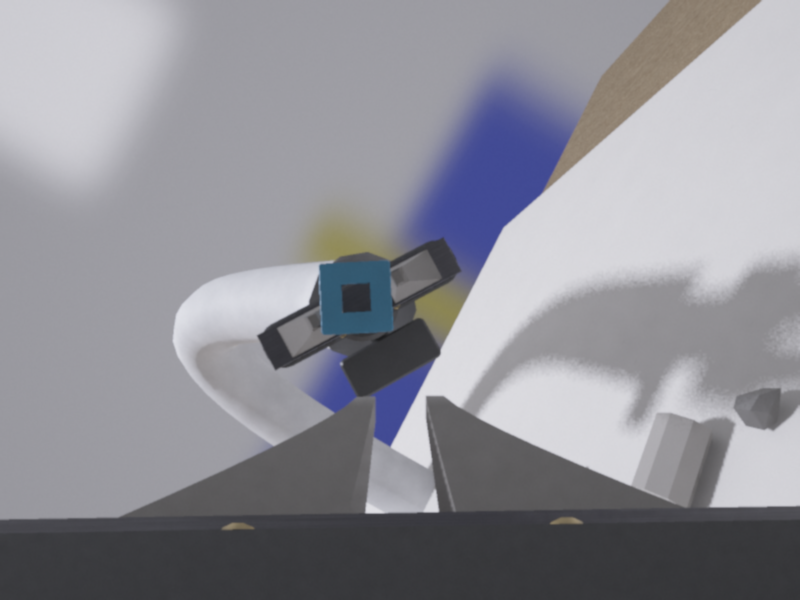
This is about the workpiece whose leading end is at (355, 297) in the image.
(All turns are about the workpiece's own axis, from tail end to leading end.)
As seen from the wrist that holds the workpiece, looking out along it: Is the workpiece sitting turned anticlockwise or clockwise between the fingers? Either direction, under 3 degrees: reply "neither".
anticlockwise
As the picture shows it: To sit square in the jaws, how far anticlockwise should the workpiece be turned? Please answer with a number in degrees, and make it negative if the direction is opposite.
25
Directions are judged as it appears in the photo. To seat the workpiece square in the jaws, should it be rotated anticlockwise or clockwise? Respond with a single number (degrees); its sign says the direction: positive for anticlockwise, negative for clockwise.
25
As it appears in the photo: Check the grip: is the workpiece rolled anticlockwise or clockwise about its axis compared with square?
clockwise
